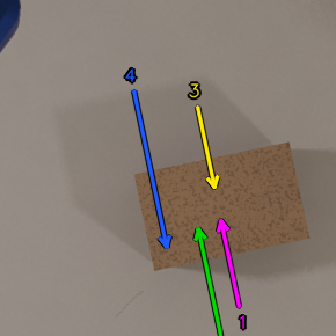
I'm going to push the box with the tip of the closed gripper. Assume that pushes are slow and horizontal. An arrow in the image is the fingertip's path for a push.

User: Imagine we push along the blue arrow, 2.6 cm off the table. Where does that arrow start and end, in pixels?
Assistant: From (134, 91) to (166, 246)

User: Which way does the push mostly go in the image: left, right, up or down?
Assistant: down

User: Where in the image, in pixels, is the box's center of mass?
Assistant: (219, 206)

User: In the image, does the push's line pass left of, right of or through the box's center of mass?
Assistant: Left of it

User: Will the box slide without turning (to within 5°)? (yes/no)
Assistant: no
